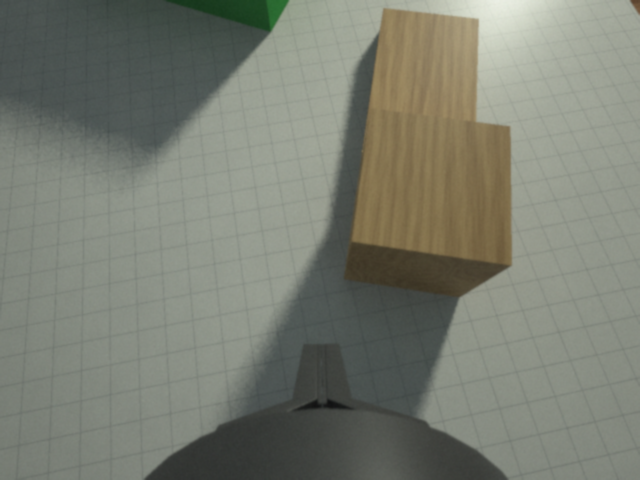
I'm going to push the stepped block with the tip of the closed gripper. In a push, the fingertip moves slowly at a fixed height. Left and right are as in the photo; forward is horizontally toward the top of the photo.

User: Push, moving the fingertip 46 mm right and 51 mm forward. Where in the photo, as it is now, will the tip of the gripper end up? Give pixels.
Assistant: [449, 217]

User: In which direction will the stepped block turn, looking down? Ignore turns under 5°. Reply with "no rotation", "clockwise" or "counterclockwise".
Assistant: counterclockwise

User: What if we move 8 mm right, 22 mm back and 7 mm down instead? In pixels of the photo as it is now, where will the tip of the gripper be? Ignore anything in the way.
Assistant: [348, 442]

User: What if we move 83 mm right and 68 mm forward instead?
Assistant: [543, 175]

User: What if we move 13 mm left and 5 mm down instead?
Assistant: [281, 367]

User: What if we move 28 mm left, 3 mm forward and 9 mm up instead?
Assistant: [227, 354]
